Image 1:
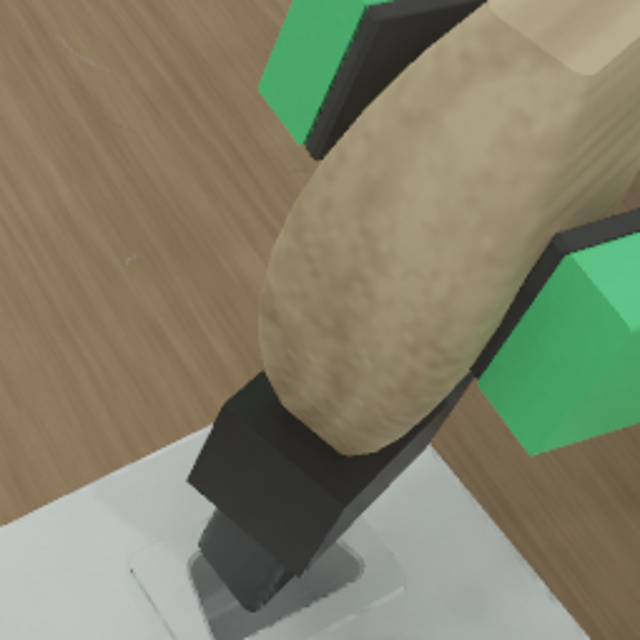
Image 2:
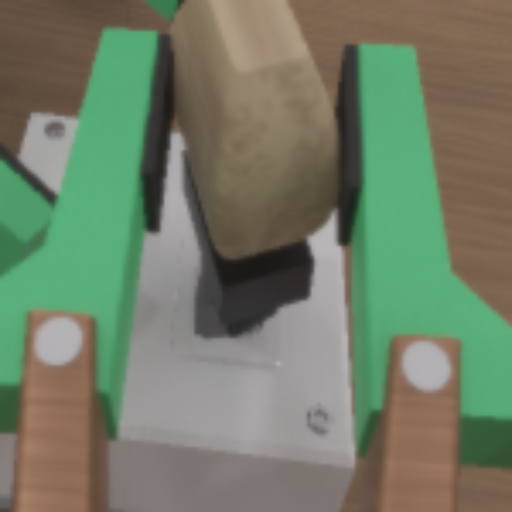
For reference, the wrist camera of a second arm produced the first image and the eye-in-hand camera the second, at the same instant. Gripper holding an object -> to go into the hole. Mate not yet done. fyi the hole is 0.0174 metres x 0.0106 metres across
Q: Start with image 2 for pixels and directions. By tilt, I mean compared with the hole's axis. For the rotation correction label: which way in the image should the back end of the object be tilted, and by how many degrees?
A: Right, 5°

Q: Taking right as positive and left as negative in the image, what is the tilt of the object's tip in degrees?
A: 5°

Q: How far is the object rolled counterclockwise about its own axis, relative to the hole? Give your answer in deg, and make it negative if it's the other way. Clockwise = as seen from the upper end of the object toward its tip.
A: 20

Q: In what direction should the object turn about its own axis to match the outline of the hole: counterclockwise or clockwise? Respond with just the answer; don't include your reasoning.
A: clockwise

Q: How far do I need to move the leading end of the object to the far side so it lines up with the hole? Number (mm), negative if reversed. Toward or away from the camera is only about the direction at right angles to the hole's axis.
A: 0.2

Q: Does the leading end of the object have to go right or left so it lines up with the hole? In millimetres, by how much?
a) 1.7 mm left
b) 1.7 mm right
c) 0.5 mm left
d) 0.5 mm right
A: a

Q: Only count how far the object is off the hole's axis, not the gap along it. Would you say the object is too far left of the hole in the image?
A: No

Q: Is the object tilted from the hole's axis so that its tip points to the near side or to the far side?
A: far side

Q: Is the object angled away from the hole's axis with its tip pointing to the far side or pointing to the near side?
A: far side

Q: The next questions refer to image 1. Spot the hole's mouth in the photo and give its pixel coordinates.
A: (268, 569)

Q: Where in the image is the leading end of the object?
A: (263, 541)

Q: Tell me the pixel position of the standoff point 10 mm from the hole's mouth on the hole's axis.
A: (271, 520)

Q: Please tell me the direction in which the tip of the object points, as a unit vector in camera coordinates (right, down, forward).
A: [-0.25, 0.59, 0.77]

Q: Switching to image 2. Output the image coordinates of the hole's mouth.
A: (229, 291)

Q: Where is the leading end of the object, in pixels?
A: (242, 284)

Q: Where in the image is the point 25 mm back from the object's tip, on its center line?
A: (245, 211)

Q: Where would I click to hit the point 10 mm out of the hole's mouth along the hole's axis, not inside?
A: (238, 252)

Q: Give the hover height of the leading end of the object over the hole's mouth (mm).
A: 2.9

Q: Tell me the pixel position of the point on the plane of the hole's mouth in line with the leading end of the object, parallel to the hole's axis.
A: (239, 295)

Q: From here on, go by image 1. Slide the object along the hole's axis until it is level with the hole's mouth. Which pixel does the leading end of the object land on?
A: (263, 555)

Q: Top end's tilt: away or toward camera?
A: away

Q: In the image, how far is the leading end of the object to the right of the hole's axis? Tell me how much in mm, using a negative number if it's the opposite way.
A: -0.6
